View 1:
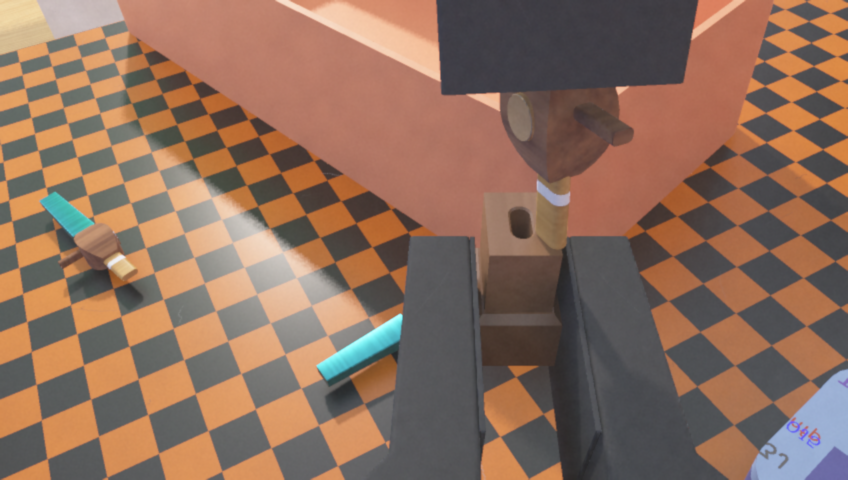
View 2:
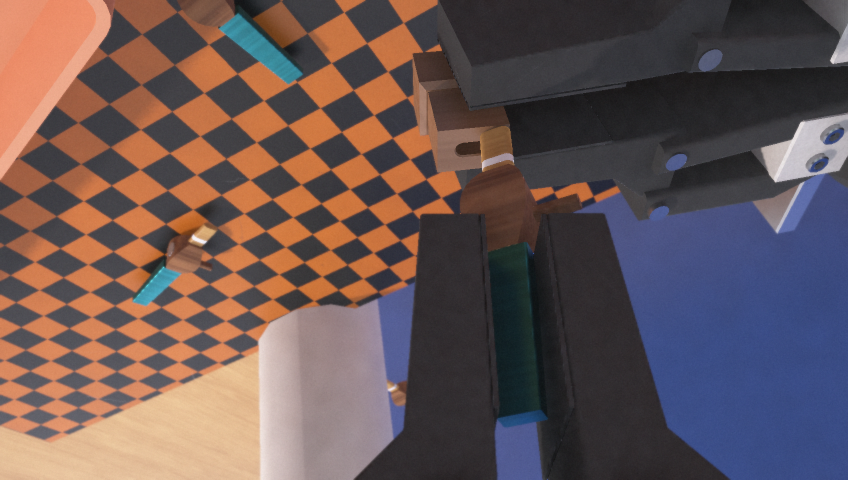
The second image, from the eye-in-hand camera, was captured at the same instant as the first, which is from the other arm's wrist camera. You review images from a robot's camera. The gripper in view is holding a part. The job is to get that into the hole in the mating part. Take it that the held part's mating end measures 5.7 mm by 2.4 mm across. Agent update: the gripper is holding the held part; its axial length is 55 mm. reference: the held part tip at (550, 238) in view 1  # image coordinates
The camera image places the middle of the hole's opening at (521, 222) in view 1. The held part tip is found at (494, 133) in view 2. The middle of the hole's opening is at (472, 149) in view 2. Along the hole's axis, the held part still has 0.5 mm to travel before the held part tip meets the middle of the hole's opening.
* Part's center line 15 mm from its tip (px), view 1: (555, 140)
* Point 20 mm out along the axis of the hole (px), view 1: (536, 101)
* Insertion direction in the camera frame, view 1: [0.00, 0.72, 0.70]
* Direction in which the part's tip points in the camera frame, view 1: [0.06, 0.80, 0.59]
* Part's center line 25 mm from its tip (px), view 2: (505, 241)
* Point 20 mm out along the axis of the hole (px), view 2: (495, 227)
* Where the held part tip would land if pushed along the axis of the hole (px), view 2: (494, 131)
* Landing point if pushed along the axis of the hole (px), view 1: (550, 241)

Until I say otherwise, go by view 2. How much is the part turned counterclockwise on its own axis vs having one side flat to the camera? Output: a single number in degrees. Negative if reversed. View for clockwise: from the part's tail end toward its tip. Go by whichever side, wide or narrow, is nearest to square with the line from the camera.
+17

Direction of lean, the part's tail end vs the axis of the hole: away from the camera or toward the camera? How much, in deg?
1° away

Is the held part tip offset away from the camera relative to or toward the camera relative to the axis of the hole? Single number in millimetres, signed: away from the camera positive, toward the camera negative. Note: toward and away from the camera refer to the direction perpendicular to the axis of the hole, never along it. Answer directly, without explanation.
-2

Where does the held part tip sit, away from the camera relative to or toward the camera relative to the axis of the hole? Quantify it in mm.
2 mm toward

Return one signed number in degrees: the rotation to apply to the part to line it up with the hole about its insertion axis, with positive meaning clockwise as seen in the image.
25

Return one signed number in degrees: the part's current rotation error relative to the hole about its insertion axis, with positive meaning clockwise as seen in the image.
-25

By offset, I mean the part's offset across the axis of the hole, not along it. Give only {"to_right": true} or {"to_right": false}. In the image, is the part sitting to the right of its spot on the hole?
{"to_right": true}

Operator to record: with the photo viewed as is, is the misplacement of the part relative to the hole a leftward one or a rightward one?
Rightward

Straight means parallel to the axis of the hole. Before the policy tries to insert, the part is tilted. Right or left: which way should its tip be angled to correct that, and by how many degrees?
Left, 8 degrees

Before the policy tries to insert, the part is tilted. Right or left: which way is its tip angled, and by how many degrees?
Right, 8 degrees

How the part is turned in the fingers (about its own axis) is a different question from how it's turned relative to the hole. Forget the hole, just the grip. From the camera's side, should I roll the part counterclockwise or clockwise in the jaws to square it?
clockwise
